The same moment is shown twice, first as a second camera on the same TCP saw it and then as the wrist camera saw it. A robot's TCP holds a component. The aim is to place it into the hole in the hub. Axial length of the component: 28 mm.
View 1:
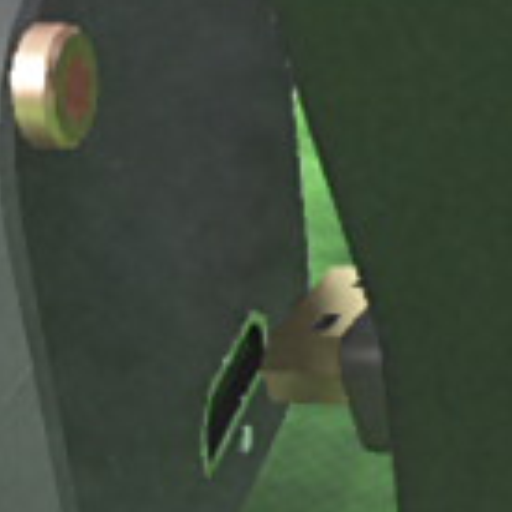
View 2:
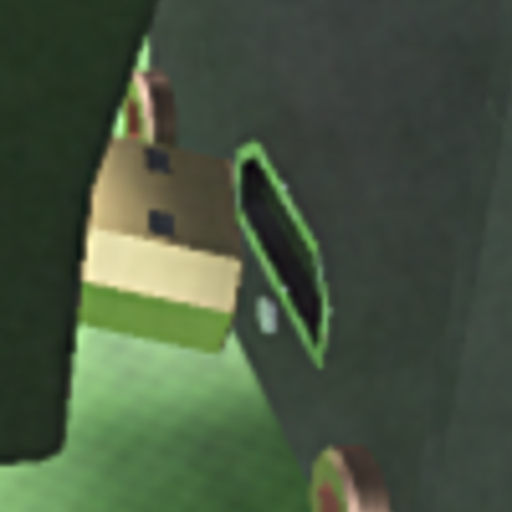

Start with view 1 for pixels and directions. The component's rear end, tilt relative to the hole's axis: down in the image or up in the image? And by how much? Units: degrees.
Up, 1 deg
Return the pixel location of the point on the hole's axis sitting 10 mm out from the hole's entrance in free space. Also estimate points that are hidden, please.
[363, 393]
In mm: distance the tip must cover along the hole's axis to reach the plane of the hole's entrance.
5 mm
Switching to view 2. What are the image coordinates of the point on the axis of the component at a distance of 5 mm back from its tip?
[134, 223]
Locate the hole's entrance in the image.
[280, 239]
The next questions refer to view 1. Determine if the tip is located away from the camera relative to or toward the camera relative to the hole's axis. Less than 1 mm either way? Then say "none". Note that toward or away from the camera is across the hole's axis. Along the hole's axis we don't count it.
Away
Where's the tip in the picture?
[305, 324]
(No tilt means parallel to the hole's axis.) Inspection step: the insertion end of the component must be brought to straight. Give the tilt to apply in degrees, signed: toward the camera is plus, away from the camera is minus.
18°
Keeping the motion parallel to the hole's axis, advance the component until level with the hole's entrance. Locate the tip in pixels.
[247, 320]
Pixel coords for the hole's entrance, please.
[235, 383]
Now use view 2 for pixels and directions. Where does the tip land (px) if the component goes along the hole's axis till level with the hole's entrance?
[310, 236]
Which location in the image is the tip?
[226, 244]
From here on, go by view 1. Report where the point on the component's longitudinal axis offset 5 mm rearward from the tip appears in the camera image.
[361, 326]
